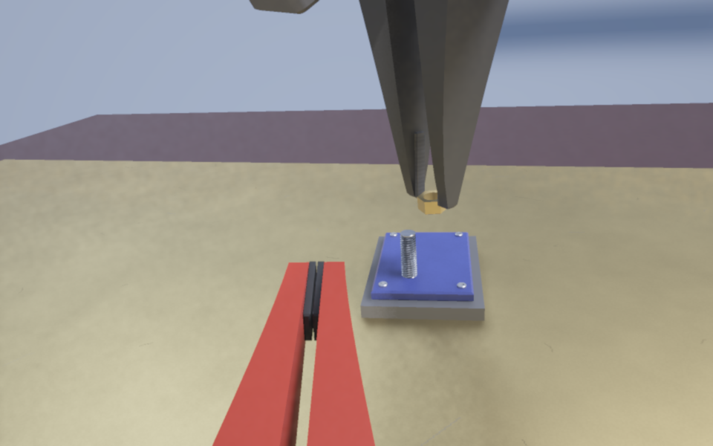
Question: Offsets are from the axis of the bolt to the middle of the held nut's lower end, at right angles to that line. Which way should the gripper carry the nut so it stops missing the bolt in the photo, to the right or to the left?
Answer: It should carry it to the left.

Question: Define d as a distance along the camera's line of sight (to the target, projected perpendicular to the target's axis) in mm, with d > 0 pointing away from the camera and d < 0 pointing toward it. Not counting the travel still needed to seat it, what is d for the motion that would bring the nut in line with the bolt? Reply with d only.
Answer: -6.0

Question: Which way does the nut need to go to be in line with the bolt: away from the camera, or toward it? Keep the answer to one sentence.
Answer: It needs to go toward the camera.

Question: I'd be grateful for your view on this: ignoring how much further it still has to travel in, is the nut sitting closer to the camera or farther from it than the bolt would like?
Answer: farther

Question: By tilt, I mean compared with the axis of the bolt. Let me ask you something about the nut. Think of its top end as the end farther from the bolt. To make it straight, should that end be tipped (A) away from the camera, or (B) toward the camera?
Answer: A
